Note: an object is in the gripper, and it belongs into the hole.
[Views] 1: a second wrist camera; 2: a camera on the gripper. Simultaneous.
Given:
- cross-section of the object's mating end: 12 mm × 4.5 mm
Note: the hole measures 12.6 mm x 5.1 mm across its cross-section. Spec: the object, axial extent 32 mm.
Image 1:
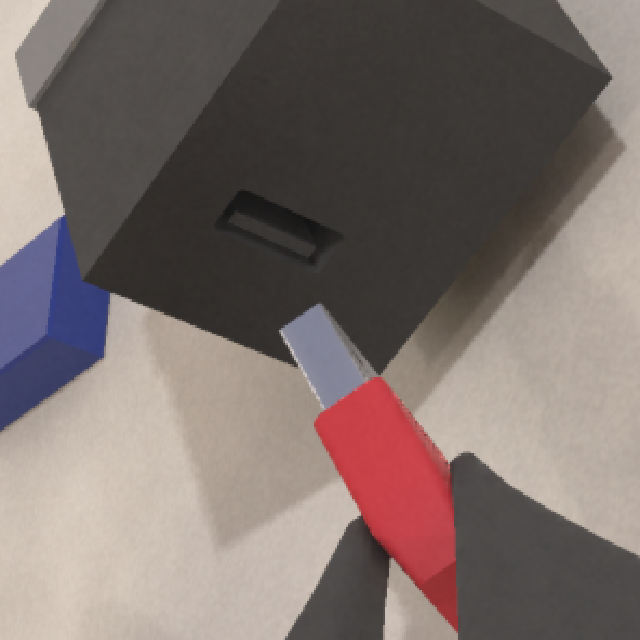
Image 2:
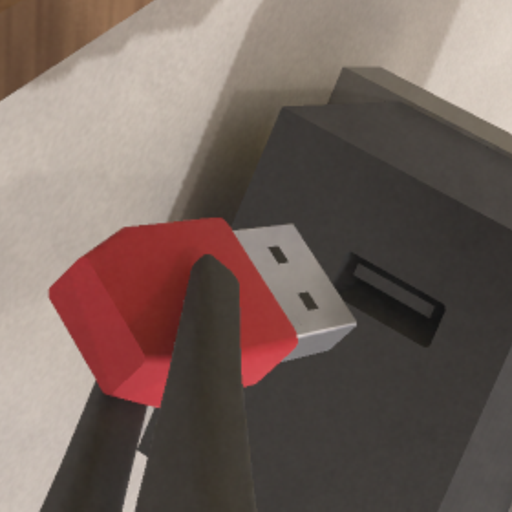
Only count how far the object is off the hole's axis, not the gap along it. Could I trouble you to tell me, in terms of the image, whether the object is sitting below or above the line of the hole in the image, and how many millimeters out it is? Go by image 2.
Above, 3.3 mm

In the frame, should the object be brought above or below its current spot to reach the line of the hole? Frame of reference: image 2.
Below

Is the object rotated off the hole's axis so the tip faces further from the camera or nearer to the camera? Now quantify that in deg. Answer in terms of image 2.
Nearer, 6°

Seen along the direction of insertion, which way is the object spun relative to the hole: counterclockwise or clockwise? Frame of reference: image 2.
It's spun clockwise.

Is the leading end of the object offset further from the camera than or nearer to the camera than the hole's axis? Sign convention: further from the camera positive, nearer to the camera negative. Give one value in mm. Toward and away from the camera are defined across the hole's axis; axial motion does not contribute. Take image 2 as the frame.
+0.6
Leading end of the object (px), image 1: [328, 352]
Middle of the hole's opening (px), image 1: [279, 232]
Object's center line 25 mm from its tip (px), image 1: [438, 541]
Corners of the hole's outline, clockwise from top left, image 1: [240, 187], [346, 236], [317, 275], [211, 228]
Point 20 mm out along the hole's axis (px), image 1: [332, 360]
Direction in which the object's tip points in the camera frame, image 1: [-0.39, -0.55, 0.73]
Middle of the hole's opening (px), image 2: [387, 299]
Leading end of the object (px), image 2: [310, 286]
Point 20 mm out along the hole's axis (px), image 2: [301, 326]
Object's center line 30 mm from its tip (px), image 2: [108, 322]
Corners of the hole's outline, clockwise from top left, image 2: [347, 249], [447, 306], [428, 349], [328, 292]
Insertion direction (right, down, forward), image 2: [0.38, 0.05, 0.93]
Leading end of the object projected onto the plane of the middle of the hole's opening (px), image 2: [373, 269]
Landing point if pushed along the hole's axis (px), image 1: [290, 258]

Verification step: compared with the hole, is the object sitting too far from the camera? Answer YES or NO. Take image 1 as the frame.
YES

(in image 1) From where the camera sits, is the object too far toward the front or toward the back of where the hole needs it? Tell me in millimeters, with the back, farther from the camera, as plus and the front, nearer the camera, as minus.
+3.4 mm
